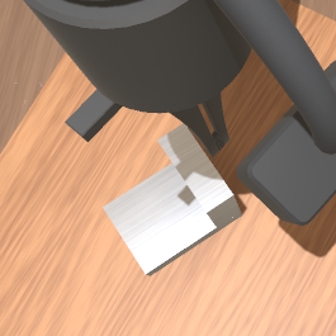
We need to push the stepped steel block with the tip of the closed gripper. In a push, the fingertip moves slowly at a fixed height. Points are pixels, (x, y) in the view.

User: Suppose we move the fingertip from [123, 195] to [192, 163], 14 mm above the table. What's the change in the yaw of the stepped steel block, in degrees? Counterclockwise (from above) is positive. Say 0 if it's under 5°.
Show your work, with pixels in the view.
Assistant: In the view, it goes mostly right.
The center of mass is at [186, 195].
The push's line passes above the center of mass.
Pushing right, above the center of mass, turns it clockwise.
Answer: -28
